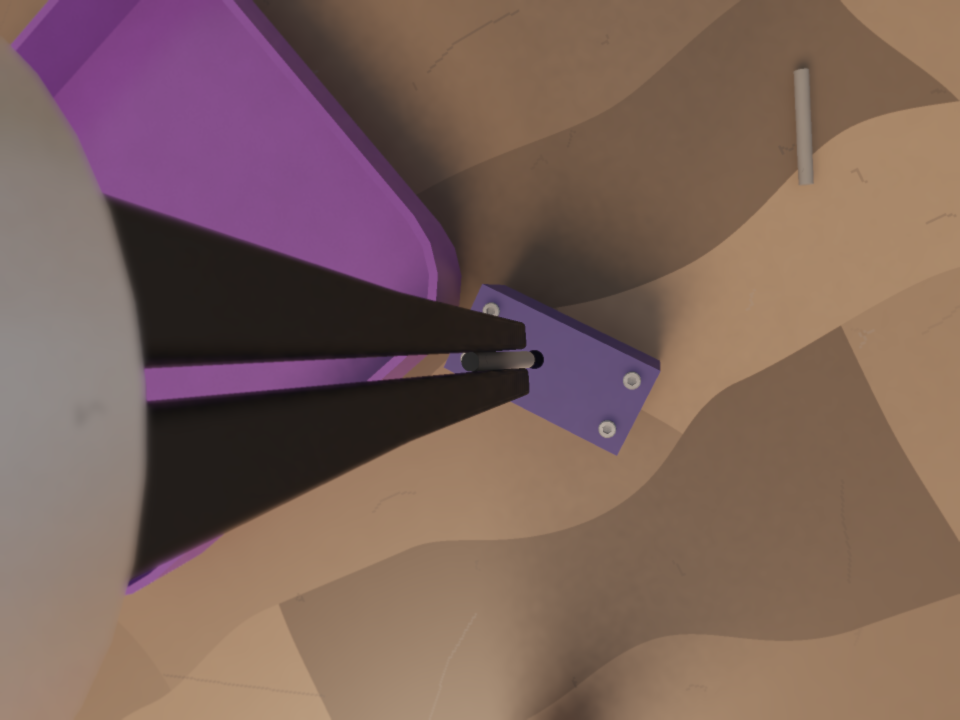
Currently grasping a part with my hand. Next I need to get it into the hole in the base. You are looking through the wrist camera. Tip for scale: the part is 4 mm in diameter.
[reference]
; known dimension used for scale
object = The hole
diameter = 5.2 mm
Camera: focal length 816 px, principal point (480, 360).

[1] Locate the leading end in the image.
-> (526, 359)
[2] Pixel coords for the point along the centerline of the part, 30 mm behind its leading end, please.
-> (473, 361)
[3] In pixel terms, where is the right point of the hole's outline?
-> (544, 359)
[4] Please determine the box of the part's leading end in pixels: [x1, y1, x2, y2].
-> [518, 351, 534, 368]
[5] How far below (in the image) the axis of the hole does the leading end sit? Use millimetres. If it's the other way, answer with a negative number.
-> -2
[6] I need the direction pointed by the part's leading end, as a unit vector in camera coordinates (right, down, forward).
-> [0.41, -0.01, 0.91]
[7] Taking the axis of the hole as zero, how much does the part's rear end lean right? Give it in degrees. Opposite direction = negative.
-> -12.2
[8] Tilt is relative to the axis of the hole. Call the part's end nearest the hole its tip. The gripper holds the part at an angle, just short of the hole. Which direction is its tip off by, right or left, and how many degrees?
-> Right, 12.2 degrees
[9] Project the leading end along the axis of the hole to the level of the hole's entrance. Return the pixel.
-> (542, 351)
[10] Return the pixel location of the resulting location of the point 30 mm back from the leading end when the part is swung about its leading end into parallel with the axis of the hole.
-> (503, 371)
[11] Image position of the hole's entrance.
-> (534, 359)
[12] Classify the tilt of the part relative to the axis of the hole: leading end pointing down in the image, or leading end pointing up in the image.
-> down
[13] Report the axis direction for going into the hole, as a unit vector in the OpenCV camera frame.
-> [0.21, -0.08, 0.97]
